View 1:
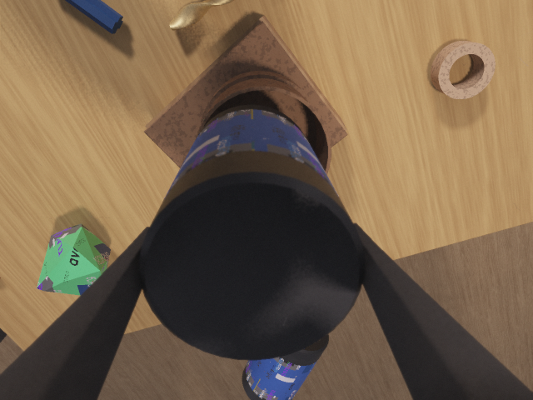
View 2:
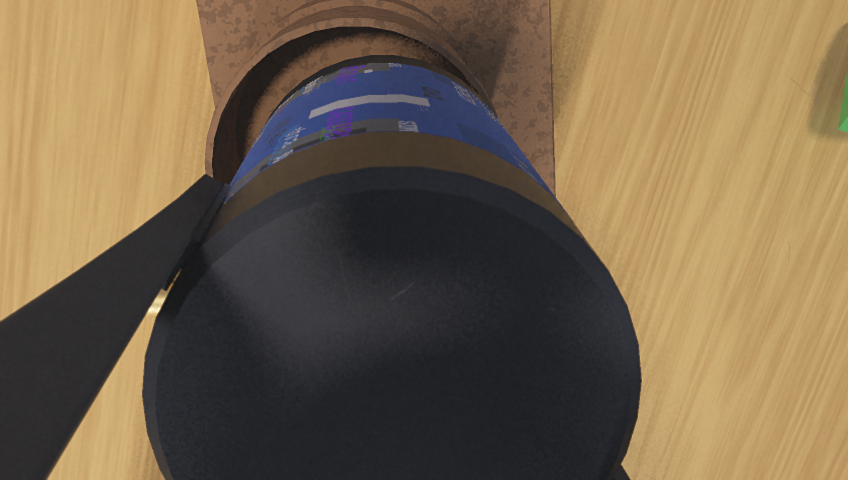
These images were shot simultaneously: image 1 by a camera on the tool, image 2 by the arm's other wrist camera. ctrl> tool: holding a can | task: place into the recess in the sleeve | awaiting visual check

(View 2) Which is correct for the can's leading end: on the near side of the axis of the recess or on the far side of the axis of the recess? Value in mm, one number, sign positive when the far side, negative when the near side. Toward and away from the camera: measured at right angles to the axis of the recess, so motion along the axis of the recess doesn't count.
+1.7
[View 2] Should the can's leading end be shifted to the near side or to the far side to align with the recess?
near side
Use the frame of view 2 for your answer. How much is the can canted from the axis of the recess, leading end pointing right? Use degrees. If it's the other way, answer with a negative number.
0
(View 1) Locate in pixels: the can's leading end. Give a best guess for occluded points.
(251, 164)
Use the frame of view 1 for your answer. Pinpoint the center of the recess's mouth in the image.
(263, 157)
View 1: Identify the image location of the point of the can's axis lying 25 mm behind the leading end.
(251, 182)
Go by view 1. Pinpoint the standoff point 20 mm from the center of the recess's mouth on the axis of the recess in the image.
(264, 170)
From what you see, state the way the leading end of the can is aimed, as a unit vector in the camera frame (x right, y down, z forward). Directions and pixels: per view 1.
[-0.04, -0.41, 0.91]
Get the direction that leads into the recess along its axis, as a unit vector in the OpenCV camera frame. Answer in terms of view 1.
[-0.04, -0.41, 0.91]
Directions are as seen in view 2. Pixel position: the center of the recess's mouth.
(357, 173)
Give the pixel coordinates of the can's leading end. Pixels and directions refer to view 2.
(383, 186)
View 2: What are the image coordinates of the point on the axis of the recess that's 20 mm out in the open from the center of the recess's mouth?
(356, 198)
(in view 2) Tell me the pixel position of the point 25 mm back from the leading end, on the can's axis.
(385, 220)
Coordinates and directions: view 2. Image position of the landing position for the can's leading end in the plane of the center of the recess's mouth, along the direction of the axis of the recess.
(383, 180)
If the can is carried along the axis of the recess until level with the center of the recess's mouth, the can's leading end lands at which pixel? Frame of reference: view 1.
(251, 161)
